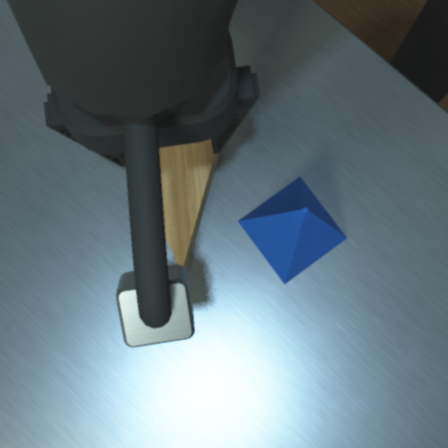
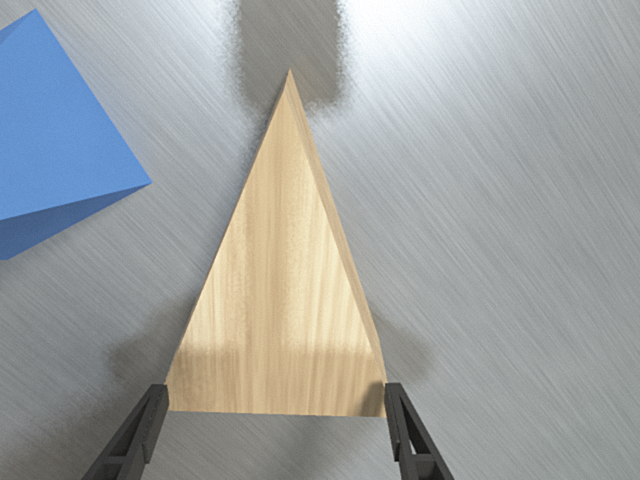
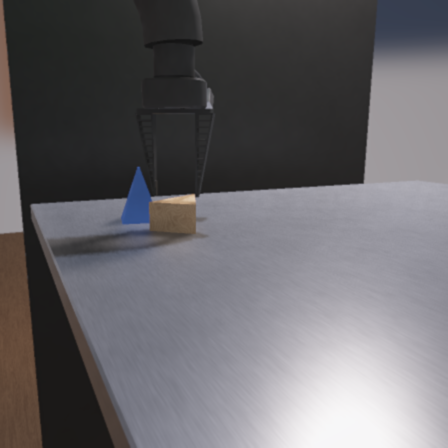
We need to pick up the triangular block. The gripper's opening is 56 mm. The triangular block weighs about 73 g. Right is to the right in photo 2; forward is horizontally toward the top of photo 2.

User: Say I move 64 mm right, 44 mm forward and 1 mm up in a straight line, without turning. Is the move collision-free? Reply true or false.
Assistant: true
